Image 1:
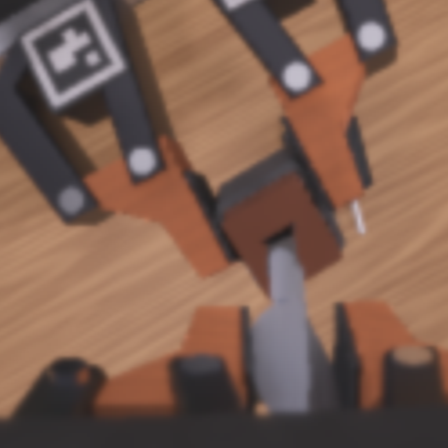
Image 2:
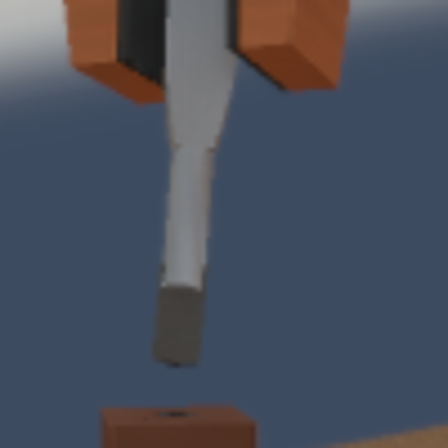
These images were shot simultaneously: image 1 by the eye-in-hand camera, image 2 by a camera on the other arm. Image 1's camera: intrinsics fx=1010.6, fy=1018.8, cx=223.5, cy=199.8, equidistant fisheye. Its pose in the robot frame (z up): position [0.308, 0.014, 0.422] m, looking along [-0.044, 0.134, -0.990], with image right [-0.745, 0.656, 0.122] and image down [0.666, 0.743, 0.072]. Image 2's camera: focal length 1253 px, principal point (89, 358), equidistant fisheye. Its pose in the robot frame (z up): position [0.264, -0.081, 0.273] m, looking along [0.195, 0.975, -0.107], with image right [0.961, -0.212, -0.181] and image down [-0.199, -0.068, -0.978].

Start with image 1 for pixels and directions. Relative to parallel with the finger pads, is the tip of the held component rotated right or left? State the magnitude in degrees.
2 degrees right

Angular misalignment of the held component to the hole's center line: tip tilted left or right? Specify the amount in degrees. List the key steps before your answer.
Tip at (284, 247)
30 mm back along its center line: (293, 342)
If it were straight, that would be at (294, 298)
The difference has a component of 0.2 px right
At about 7.13 px/mm, that's 0.2 / 7.13 = 0.0 mm
Its rear end leans asin(0.0 / 30) = 0° that way
Final answer: 0 degrees

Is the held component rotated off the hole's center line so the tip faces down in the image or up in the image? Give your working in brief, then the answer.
Tip at (284, 247)
30 mm back along its center line: (293, 342)
If it were straight, that would be at (294, 298)
The difference has a component of 45.1 px down in the image
At about 6.85 px/mm, that's 45.1 / 6.85 = 6.6 mm
Its rear end leans asin(6.6 / 30) = 13° that way, so its tip points up in the image
Final answer: Up

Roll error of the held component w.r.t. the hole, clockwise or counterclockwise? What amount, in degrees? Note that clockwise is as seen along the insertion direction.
Unclear from this view: somewhere between 27 degrees clockwise and 2 degrees counterclockwise. I'd look again from closer, or from another side.
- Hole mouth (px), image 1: (283, 241)
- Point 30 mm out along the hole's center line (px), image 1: (292, 288)
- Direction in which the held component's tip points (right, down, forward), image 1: [0.01, -0.40, 0.92]
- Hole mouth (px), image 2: (174, 415)
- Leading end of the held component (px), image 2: (175, 363)
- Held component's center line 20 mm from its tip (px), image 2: (190, 184)
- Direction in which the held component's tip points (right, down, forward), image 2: [-0.10, 0.99, -0.12]
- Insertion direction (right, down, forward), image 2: [0.01, 1.00, 0.07]
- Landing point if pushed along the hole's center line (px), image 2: (175, 415)
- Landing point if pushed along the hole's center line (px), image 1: (282, 240)
